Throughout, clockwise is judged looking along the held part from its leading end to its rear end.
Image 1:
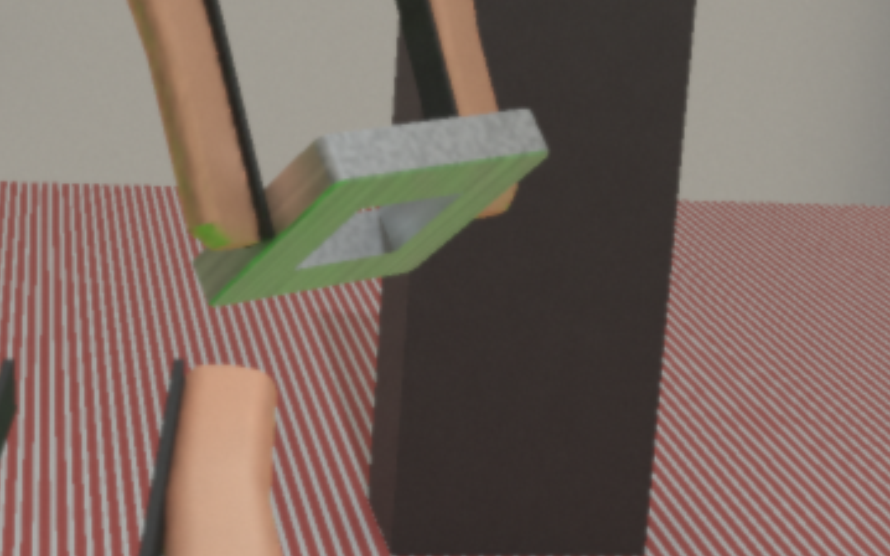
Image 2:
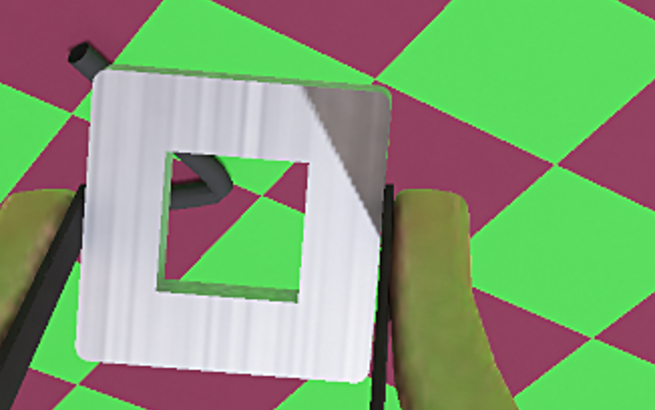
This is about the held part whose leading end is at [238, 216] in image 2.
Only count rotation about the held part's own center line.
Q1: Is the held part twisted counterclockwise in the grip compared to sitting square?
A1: Yes
